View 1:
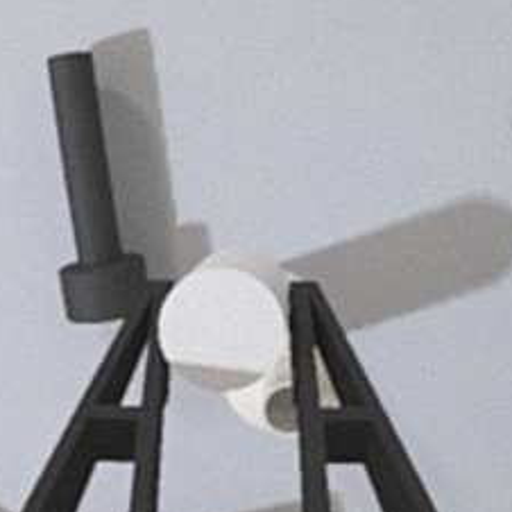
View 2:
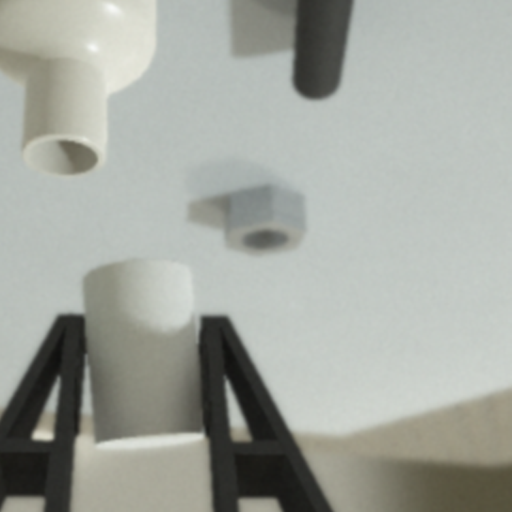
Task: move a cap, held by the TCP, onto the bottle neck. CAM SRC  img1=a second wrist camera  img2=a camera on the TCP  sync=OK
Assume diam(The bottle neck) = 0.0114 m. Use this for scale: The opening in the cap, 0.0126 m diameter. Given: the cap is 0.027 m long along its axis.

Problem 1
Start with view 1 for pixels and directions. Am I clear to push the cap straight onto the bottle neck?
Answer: Not yet. Tilt the cap's tail end 5 degrees right and 4 degrees away from the camera, pivoting on its leading end. Shift the cap 0.64 cm right and 2.42 cm away from the camera. Then guide it straight on.
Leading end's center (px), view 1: [238, 298]
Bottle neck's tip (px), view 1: [289, 409]
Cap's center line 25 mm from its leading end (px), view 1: [222, 328]
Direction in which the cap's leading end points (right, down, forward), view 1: [0.09, -0.18, 0.98]
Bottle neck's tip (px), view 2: [63, 158]
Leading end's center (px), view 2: [135, 275]
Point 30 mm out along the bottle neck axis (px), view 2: [54, 373]
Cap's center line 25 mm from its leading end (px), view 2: [150, 431]
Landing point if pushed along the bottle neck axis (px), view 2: [136, 231]
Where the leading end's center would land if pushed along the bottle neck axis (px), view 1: [238, 288]

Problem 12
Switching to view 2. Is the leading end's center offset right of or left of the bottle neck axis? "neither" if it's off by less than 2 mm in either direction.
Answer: Right

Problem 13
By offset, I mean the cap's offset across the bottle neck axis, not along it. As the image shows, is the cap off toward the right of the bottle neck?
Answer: Yes
